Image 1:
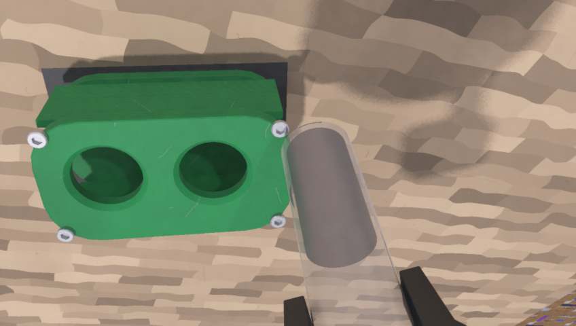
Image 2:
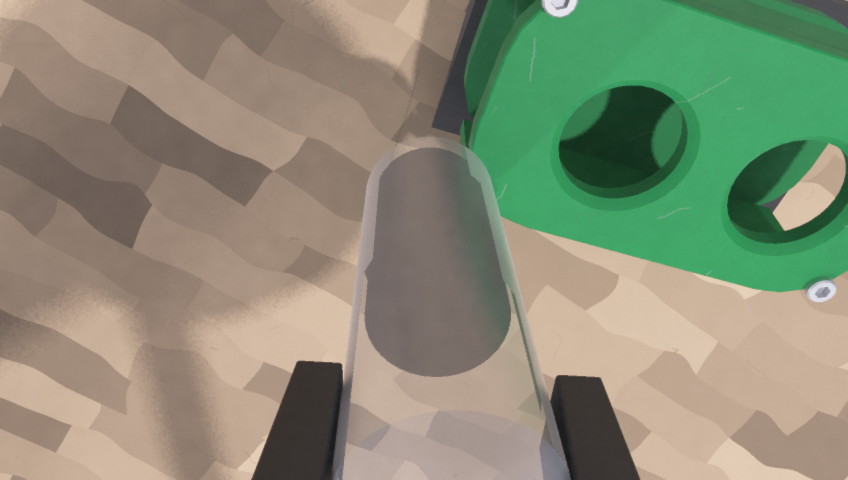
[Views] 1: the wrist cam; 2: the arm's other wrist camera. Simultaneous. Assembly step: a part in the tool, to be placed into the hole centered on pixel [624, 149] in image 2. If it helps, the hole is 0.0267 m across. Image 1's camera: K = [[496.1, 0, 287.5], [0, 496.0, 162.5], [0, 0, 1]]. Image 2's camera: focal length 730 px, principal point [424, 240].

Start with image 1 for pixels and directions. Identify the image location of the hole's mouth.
[213, 174]

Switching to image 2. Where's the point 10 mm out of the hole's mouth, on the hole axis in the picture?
[635, 173]

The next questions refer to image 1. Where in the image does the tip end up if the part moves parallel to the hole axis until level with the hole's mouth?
[310, 132]

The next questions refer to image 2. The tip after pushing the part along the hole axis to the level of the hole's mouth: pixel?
[429, 168]

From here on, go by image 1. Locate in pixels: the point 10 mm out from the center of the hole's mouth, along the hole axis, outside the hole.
[213, 189]

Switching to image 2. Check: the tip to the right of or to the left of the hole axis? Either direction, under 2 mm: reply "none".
left

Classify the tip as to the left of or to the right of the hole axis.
left

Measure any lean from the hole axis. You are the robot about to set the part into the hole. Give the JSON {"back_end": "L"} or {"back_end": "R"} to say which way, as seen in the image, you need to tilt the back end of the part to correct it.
{"back_end": "L"}

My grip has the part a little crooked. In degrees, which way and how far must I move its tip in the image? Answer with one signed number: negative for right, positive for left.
-4°

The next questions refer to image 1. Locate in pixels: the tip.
[315, 147]

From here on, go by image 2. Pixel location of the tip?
[429, 194]

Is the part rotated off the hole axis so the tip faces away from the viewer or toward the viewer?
away

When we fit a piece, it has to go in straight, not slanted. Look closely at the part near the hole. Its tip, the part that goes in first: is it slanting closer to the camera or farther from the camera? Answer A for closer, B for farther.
B

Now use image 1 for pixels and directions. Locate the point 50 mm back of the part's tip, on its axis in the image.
[345, 260]
